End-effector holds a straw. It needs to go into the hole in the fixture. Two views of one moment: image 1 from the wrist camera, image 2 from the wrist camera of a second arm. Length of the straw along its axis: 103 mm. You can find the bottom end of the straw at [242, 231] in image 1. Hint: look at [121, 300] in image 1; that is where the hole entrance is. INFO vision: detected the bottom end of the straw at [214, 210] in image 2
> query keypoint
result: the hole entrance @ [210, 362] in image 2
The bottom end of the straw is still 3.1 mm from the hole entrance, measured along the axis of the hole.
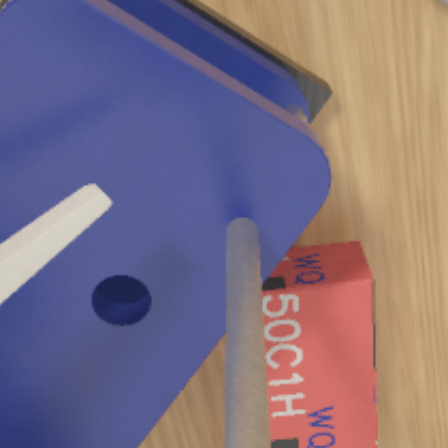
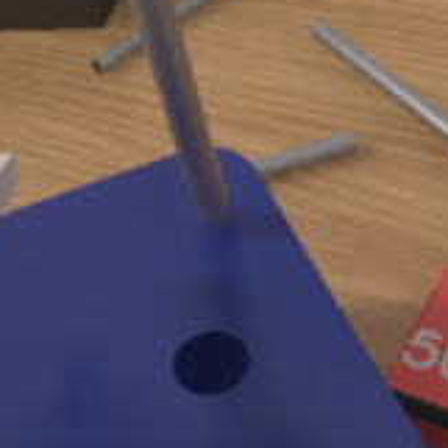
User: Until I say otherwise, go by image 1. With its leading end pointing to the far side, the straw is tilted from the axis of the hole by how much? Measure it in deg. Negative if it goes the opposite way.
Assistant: 3
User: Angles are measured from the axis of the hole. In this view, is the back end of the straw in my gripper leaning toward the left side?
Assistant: Yes
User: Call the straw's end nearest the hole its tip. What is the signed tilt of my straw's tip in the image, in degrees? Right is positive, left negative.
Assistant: 3°
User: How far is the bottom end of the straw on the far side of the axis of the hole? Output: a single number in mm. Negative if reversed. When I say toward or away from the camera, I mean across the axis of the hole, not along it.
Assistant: -16
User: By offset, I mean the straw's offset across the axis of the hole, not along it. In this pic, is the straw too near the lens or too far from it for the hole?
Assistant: Too near
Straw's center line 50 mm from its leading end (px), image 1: [246, 389]
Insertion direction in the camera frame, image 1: [-0.06, -0.47, 0.88]
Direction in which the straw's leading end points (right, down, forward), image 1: [0.00, -0.42, 0.91]
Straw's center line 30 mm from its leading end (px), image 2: [170, 65]
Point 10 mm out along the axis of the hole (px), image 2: [199, 320]
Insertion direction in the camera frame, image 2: [0.06, 0.71, 0.70]
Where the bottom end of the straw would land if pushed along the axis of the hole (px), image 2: [217, 223]
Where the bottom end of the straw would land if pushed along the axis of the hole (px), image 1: [241, 223]
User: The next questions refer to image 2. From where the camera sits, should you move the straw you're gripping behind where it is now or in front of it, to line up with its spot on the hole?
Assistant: In front
